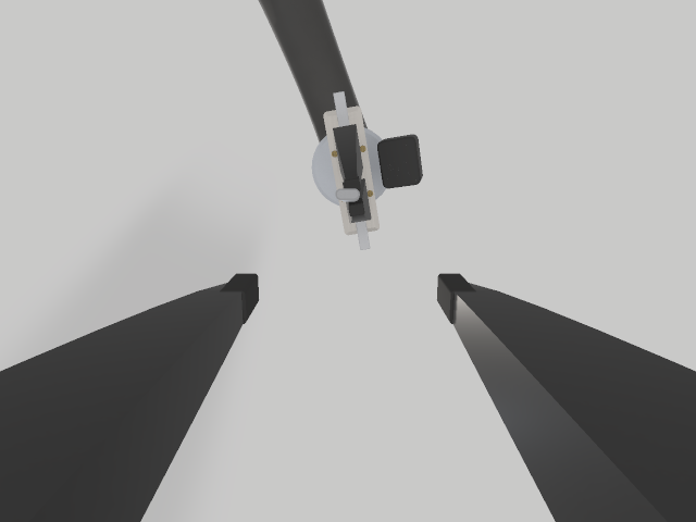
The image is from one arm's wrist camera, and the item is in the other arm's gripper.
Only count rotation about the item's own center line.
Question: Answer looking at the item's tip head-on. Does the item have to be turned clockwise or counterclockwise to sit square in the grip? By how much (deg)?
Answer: 9.6° counterclockwise

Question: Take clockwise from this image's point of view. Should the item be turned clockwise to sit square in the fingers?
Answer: no
